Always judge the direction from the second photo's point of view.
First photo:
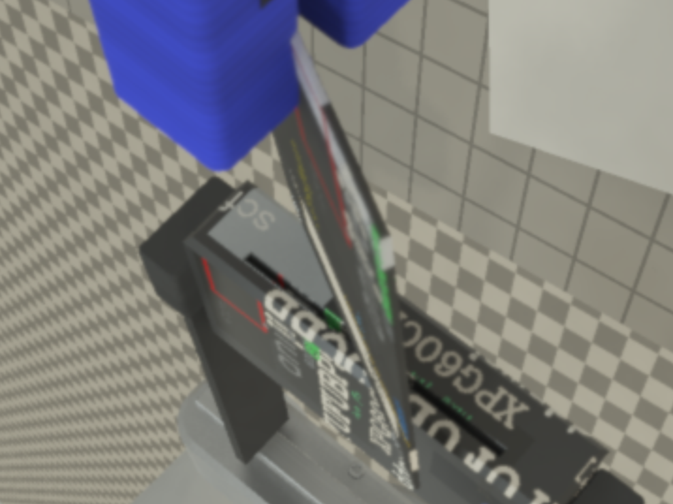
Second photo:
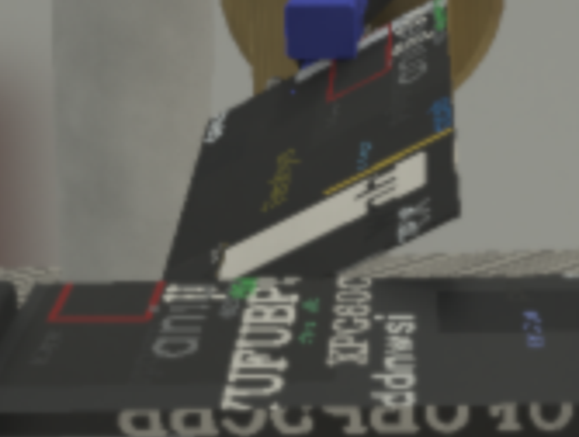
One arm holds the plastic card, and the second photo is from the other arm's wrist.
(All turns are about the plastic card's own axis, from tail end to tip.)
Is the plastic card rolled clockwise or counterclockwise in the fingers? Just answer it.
counterclockwise
